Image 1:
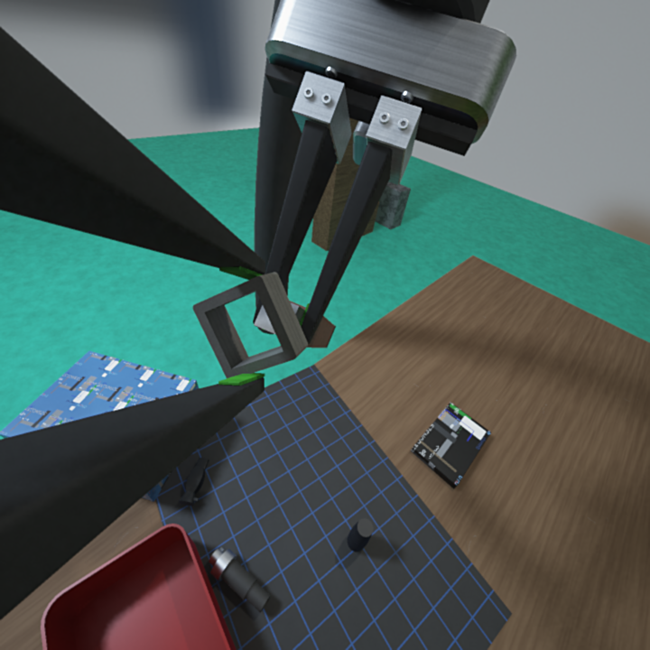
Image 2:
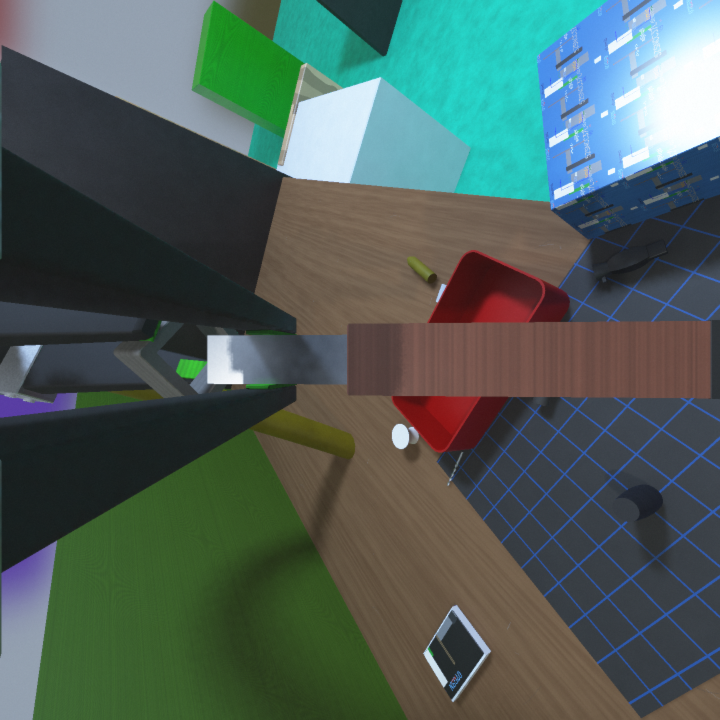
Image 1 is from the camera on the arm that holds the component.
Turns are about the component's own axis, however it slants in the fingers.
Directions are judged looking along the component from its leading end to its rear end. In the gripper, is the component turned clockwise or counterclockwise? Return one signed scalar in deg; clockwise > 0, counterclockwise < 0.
+19.1
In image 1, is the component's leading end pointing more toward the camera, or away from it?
Away
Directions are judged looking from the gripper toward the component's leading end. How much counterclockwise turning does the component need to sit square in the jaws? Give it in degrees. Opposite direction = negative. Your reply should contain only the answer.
-19.1
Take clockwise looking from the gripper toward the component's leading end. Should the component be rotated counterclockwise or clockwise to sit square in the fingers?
Clockwise
